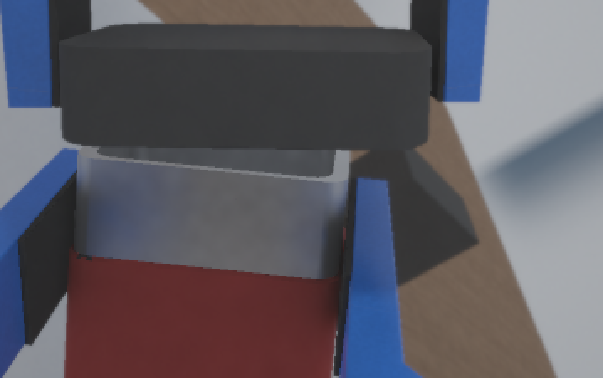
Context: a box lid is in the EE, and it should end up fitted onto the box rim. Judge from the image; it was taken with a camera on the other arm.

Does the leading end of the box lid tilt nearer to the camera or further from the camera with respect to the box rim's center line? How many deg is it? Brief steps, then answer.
Leading end at (256, 120)
10 mm back along its center line: (256, 65)
If it were straight, that would be at (260, 66)
The difference has a component of 0.2 px further from the camera
At about 1.04 px/mm, that's 0.2 / 1.04 = 0.2 mm
Its rear end leans asin(0.2 / 10) = 1° that way, so its leading end points nearer to the camera
Answer: nearer, 1 degree

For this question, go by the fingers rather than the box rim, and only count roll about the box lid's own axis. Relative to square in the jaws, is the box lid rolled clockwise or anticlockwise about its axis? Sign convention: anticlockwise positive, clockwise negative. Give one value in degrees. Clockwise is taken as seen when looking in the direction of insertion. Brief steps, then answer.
Across its leading end, its midline runs from (89, 118) to (420, 123)
Square in the fingers, that would run from (82, 123) to (417, 118)
So it's rolled about 7° clockwise
Answer: -7

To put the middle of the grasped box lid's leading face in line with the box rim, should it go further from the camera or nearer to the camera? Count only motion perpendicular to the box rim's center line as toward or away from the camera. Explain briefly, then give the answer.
Leading end at (256, 120), box rim at (225, 147)
Gap along the axis ≈ 12.7 mm
Pushed straight on, it lands at (250, 188)
Its miss has a component of 39.2 px nearer to the camera
Scale that way ≈ 1.66 px/mm
Offset = 39.2 / 1.66 = 23.6 mm
Answer: further

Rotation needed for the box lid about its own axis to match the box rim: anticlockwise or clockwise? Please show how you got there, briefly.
Across its leading end, its midline runs from (89, 118) to (420, 123)
Matched to the box rim, that would run from (91, 116) to (421, 124)
So it's rolled about 2° anticlockwise
Answer: clockwise

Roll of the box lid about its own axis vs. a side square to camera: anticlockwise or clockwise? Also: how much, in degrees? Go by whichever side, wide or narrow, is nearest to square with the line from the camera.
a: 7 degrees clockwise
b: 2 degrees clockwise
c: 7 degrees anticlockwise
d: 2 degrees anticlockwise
a

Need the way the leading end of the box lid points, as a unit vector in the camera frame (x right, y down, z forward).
[-0.02, 0.99, 0.13]

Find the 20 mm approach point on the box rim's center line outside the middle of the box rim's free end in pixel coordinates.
(232, 55)

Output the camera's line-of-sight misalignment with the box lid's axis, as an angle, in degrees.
76 degrees

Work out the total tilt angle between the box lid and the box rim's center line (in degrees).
5 degrees
